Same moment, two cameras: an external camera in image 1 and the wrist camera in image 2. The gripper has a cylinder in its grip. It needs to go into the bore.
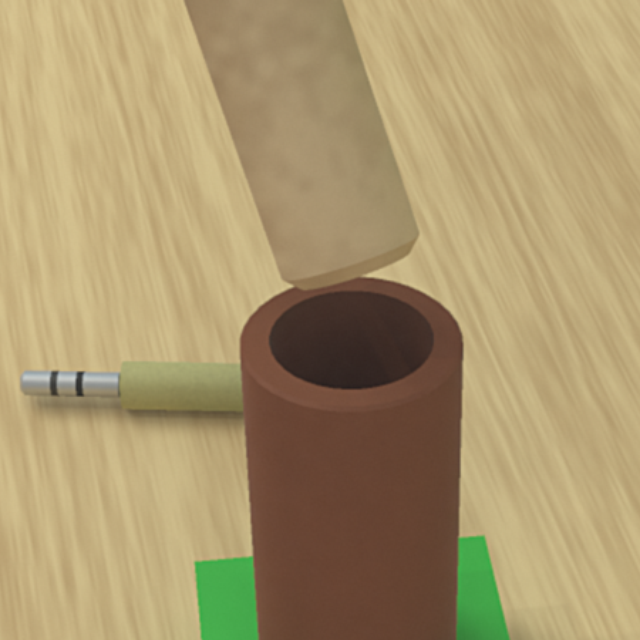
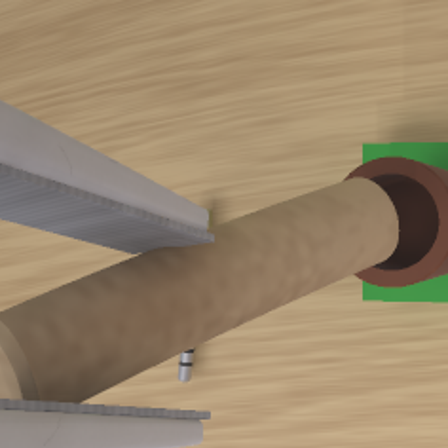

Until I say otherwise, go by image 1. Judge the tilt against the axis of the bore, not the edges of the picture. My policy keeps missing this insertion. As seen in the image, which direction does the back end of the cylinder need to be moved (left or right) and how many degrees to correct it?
Right, 18 degrees
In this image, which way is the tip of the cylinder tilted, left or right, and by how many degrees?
Right, 18 degrees
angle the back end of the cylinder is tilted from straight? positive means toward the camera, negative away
-27°
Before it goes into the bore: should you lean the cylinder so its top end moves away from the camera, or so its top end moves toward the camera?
toward
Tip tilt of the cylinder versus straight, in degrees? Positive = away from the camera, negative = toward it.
-27°
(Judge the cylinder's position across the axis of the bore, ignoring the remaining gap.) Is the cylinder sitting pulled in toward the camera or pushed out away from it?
Pushed out away from the camera, 1 mm.
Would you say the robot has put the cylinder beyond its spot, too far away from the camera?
Yes
